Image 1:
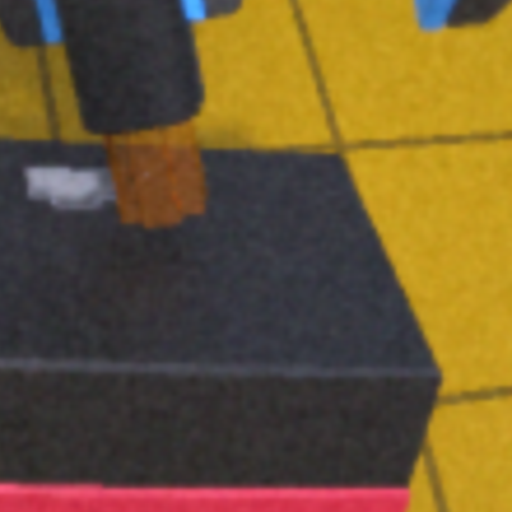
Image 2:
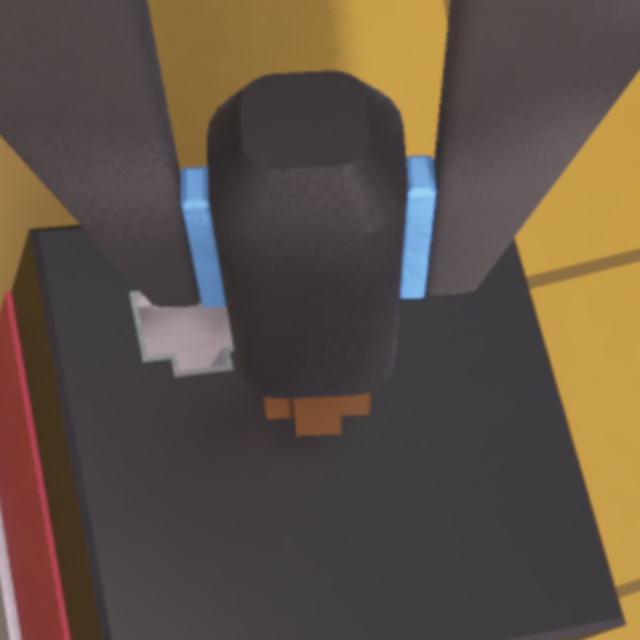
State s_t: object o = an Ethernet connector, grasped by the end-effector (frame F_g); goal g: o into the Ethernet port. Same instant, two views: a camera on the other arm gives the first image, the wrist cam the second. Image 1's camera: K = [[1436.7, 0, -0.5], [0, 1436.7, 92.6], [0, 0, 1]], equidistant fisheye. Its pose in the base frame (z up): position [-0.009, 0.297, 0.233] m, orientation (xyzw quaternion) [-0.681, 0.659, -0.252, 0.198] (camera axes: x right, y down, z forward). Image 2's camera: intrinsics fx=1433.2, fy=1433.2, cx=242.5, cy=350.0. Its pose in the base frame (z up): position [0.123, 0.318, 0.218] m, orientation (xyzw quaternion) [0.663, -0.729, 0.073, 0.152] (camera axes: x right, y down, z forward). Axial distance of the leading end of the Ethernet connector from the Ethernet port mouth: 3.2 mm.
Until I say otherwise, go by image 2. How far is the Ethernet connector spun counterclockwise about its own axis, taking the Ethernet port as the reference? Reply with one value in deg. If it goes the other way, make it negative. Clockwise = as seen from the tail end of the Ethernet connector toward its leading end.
-12
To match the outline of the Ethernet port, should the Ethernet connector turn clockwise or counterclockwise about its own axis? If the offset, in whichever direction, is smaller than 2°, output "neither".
Counterclockwise
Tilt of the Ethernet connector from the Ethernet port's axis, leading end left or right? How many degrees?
Right, 18°
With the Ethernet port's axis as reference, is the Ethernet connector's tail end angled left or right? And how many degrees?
Left, 18°
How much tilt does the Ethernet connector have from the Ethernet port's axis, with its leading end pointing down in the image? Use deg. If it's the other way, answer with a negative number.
4
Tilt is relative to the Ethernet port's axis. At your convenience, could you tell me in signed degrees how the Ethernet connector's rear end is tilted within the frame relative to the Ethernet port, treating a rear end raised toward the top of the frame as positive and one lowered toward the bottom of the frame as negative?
+4°
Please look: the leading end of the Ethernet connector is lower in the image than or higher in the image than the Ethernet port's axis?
Lower
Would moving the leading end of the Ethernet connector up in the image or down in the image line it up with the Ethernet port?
Up
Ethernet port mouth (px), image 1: [73, 183]
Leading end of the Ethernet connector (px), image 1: [165, 209]
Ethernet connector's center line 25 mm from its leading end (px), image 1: [130, 42]
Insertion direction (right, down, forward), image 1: [-0.08, 0.89, 0.45]
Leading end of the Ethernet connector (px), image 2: [316, 390]
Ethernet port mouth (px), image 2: [193, 320]
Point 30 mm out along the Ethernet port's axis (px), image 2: [262, 208]
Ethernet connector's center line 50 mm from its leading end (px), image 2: [306, 153]
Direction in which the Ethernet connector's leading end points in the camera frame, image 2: [0.06, 0.42, 0.91]
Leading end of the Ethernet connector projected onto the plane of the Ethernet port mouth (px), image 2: [308, 399]
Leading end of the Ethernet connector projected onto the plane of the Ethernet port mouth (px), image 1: [162, 228]
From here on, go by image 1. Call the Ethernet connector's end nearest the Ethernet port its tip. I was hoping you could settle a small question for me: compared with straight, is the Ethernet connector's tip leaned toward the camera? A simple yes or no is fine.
Yes
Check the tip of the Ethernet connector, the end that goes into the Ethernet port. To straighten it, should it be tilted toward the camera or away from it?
Away from it
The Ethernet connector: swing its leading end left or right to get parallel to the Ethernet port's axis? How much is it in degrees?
Left, 18°
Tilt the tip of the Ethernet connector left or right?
Left
